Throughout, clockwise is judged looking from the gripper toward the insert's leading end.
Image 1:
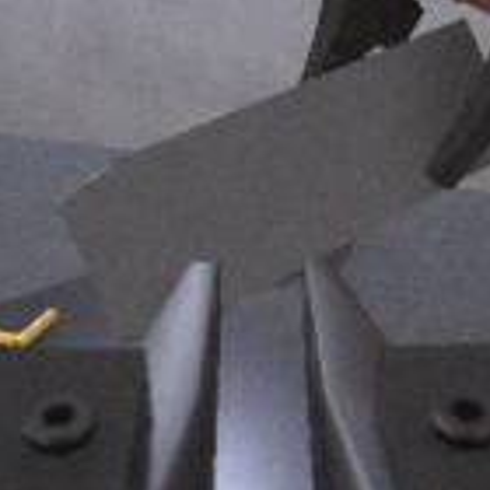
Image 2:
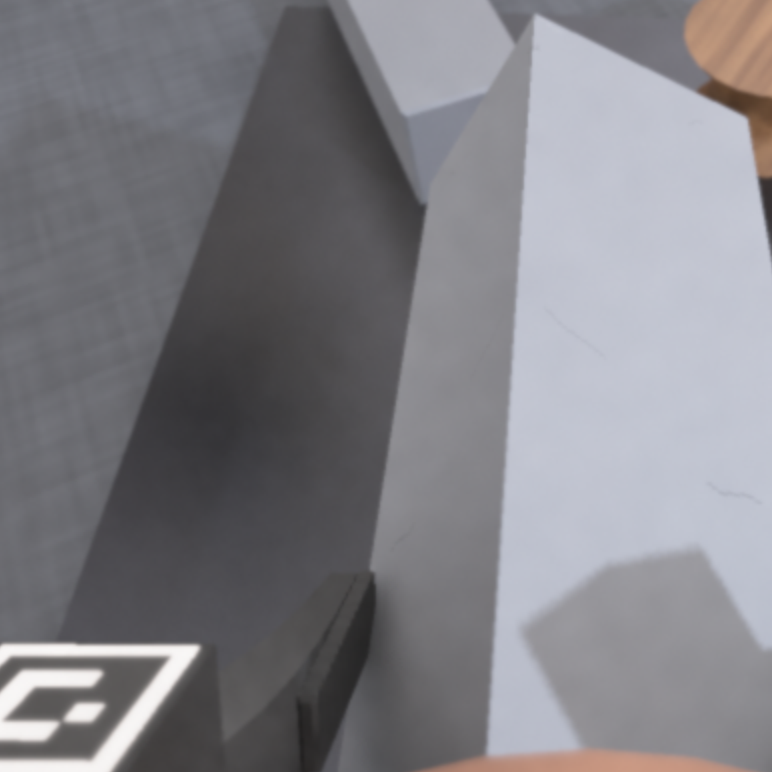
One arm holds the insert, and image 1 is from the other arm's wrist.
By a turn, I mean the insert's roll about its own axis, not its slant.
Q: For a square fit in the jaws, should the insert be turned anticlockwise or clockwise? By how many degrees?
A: 30 degrees anticlockwise
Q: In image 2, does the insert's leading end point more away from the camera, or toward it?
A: away
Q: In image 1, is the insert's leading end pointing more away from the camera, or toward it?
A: toward
